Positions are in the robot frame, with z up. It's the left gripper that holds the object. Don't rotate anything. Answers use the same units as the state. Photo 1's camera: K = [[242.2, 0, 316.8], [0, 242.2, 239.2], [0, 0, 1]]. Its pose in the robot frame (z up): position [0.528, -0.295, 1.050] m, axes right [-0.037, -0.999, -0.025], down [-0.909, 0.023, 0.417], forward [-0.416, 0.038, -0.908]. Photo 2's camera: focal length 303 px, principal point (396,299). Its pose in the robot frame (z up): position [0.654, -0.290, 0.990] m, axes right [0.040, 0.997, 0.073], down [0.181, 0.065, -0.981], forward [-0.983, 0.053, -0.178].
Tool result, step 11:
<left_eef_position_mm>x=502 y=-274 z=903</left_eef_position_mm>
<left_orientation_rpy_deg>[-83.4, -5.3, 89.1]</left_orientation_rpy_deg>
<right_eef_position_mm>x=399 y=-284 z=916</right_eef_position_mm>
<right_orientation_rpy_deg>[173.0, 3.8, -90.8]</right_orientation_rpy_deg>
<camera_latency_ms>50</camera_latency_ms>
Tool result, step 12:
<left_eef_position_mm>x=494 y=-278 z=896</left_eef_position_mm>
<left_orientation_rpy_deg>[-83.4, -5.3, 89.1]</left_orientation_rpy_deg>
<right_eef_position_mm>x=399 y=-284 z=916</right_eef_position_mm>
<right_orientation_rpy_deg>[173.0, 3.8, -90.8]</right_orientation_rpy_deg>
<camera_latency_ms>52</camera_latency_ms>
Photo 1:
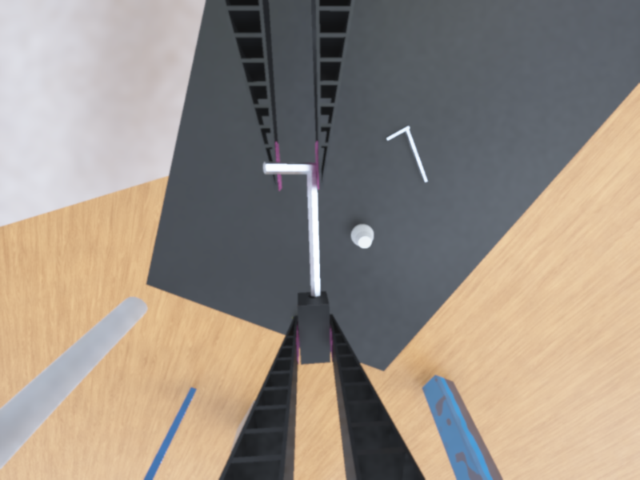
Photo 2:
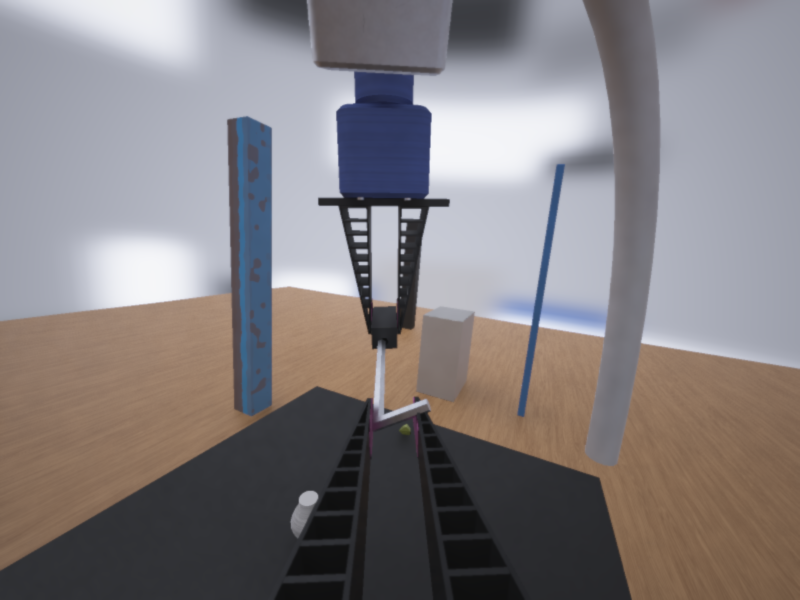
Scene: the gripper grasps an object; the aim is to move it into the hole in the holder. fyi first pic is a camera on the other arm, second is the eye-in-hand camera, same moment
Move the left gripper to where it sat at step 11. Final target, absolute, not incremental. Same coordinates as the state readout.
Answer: x=502 y=-274 z=903

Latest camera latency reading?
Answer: 52 ms
